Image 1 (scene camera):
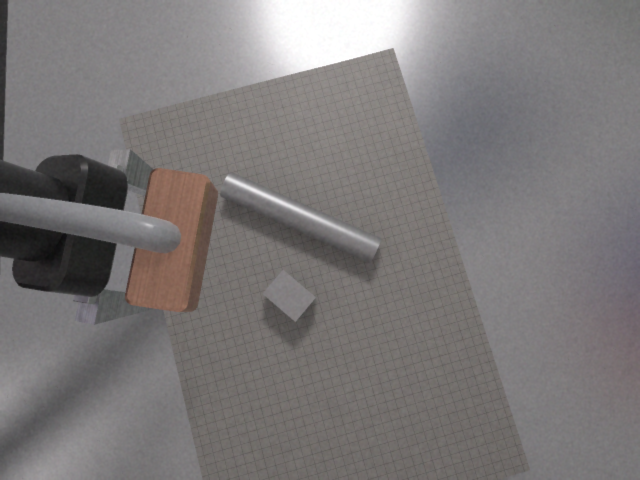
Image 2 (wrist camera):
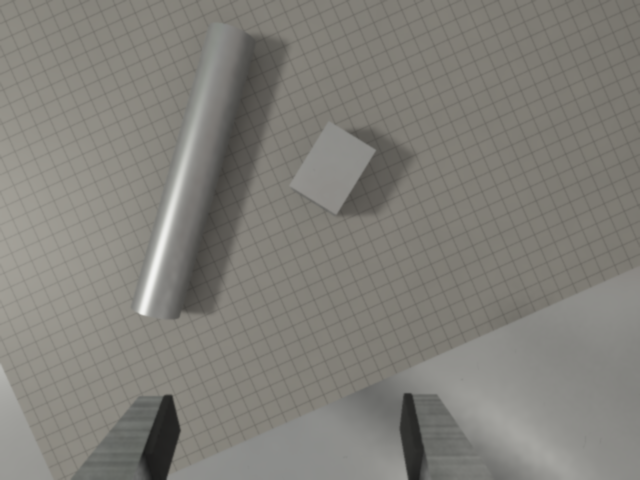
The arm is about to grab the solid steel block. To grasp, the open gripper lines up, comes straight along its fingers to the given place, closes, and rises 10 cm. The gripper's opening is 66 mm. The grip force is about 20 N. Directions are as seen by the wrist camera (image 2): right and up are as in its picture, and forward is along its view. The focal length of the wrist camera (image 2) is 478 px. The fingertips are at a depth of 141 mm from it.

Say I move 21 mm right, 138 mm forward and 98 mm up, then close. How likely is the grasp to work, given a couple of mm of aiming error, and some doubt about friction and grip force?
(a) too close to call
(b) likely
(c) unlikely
a
